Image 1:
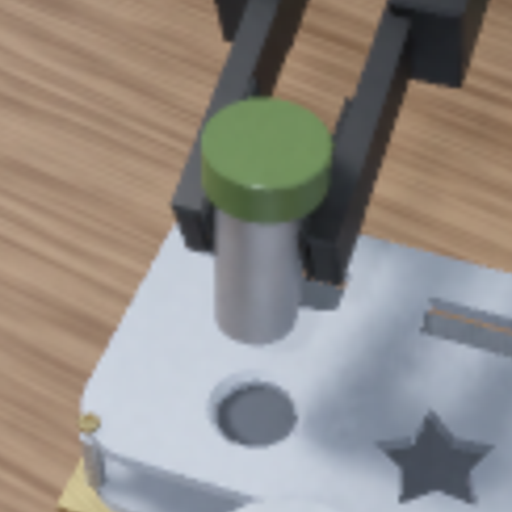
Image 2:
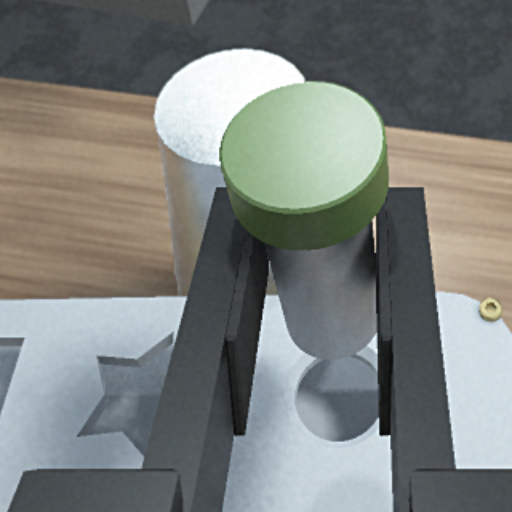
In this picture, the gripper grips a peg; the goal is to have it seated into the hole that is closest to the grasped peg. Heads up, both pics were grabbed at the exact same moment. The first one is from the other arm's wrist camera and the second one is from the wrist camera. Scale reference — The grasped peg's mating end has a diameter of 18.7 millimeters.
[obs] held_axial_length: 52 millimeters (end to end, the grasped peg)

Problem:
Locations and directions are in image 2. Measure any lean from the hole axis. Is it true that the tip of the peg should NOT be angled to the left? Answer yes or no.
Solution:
no

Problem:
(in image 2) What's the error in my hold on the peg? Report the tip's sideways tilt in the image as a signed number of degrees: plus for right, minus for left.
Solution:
2°

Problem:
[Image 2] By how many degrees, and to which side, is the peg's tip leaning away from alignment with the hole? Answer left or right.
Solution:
2 degrees, right

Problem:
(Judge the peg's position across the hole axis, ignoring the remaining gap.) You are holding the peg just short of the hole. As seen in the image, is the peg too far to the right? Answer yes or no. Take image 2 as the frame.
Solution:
Yes

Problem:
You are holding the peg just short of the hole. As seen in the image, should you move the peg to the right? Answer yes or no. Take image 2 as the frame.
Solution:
No
